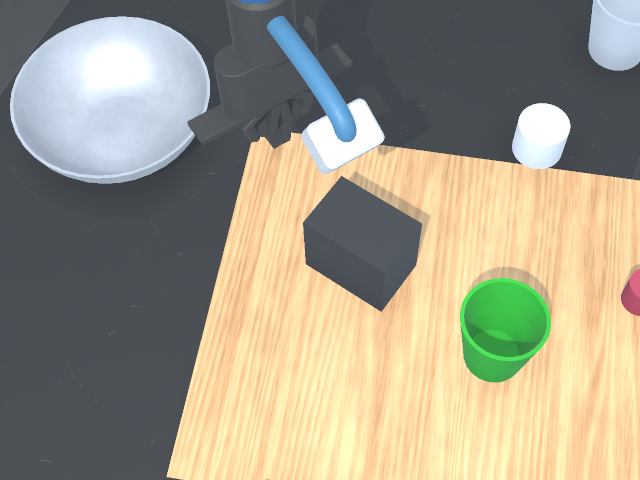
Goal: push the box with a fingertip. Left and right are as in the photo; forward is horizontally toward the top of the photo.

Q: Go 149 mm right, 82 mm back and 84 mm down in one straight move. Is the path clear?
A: Yes.
